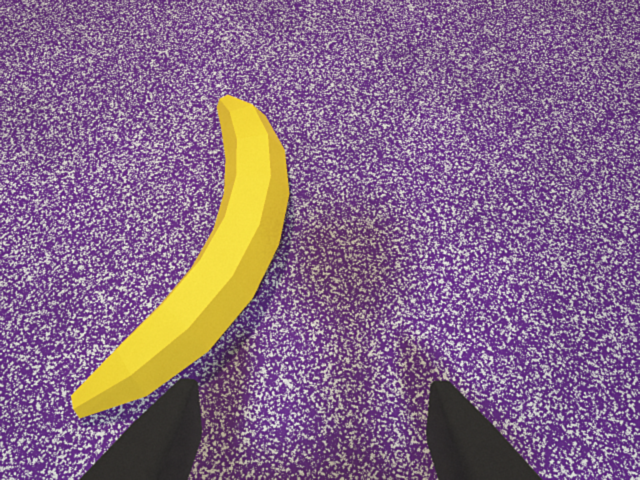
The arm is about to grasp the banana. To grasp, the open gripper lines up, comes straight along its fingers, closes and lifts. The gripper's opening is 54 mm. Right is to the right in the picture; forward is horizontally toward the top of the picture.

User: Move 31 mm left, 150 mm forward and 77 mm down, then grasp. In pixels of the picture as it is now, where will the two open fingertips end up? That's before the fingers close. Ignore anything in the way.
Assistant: (205, 143) and (308, 144)

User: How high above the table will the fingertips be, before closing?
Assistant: 14 mm

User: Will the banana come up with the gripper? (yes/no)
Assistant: yes

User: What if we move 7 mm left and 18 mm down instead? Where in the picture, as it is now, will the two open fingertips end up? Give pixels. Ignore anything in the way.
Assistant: (186, 422) and (387, 423)
